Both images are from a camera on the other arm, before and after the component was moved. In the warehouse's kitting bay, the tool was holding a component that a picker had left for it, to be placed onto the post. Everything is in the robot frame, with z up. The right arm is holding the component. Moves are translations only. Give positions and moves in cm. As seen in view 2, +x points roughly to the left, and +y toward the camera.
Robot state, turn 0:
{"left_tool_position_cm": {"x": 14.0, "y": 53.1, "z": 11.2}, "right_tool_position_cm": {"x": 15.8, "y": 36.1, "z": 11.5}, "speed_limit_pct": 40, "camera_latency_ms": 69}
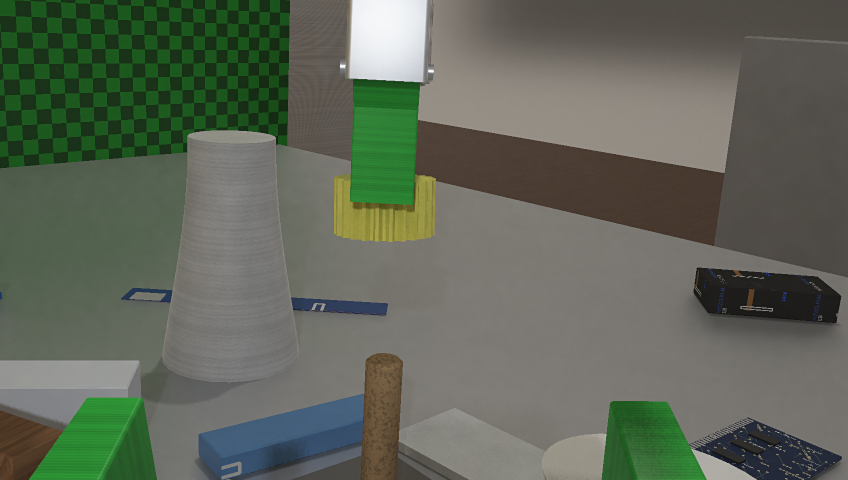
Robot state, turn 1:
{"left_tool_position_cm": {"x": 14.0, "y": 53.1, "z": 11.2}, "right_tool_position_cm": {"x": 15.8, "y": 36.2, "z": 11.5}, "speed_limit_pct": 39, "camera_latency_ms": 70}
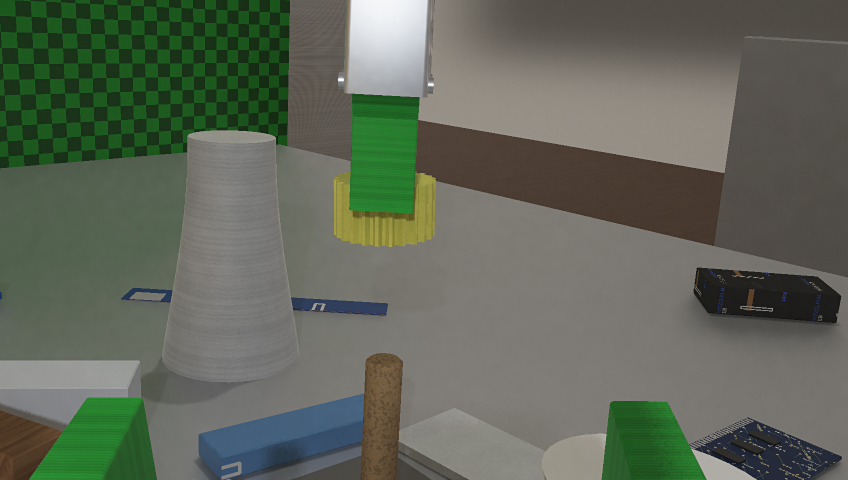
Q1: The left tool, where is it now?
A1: {"x": 14.0, "y": 53.1, "z": 11.2}
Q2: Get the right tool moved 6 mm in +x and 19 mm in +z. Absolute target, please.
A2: {"x": 16.4, "y": 36.2, "z": 13.4}
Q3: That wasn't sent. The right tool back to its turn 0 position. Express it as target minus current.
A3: {"x": 0.0, "y": -0.1, "z": 0.0}
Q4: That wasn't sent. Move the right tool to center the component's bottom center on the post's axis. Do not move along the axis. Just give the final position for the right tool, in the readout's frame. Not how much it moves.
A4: {"x": 15.5, "y": 37.1, "z": 11.5}
